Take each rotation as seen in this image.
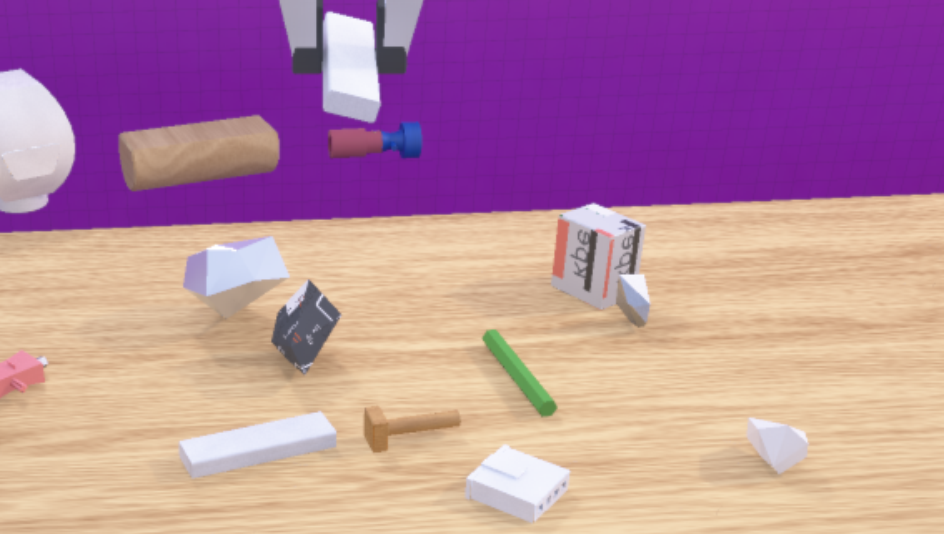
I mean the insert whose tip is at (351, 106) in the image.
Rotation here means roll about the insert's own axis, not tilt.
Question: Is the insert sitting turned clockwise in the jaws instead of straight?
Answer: Yes
